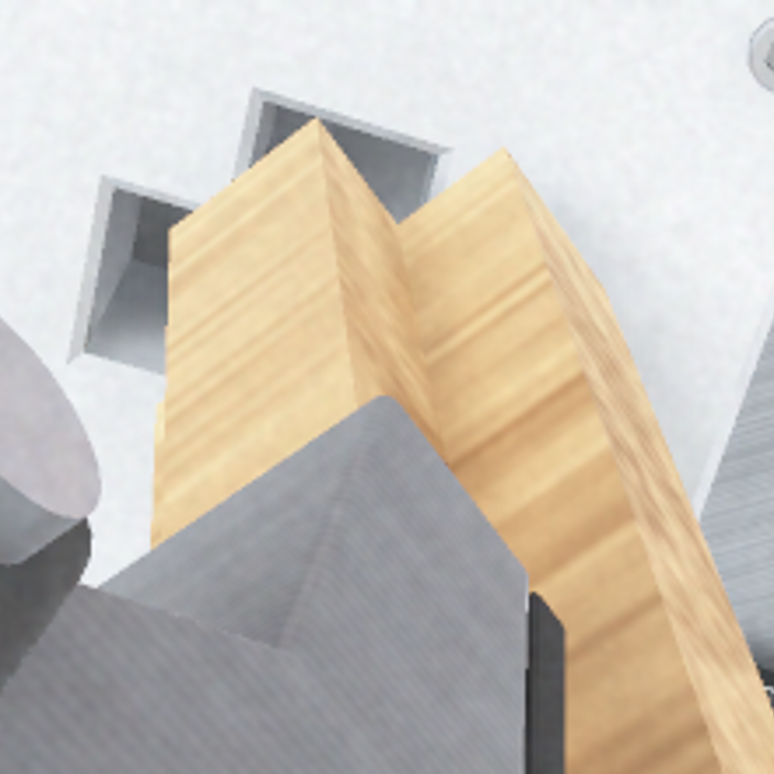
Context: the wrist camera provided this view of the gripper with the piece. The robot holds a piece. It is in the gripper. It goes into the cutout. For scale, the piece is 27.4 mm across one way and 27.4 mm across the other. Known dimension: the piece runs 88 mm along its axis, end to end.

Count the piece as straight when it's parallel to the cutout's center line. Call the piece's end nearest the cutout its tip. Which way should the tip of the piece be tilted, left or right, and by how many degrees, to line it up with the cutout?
Right, 8 degrees
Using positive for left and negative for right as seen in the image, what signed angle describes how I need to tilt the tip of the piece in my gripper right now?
-8°
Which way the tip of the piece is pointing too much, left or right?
It points too much to the left.
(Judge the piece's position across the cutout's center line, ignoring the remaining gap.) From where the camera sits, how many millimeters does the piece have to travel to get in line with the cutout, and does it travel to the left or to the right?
5.1 mm, to the left
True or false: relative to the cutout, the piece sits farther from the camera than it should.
False
